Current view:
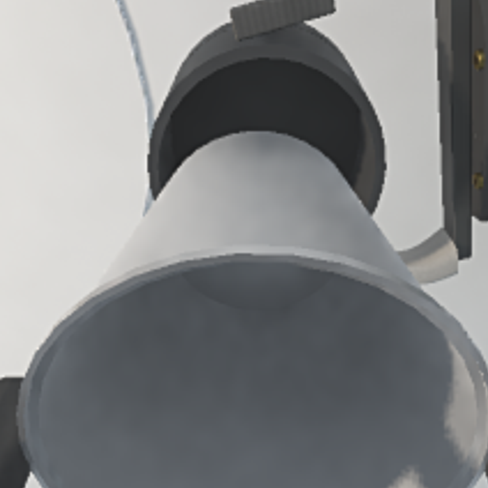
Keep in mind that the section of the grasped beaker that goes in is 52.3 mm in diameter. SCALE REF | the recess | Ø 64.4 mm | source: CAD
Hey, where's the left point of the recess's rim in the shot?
[159, 180]

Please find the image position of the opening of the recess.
[266, 178]

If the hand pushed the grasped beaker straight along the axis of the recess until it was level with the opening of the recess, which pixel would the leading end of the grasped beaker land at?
[257, 192]

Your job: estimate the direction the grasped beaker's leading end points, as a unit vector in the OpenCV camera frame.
[0.00, -0.64, 0.77]

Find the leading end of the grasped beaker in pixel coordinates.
[257, 231]

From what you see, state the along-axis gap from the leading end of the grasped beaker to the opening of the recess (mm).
25.1 mm

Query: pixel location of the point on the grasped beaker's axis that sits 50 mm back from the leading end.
[257, 348]

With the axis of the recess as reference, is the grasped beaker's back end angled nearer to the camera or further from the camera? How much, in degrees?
0°

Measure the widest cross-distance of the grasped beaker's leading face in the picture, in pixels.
195 px

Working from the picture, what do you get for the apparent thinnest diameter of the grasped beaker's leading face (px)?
178 px

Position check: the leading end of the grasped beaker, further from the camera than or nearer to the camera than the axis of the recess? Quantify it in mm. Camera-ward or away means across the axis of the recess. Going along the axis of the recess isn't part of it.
Further, 4.5 mm

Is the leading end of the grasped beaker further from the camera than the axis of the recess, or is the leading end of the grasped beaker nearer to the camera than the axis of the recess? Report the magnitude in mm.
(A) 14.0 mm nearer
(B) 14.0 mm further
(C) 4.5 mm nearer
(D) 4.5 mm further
D

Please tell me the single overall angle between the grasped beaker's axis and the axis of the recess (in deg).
0°
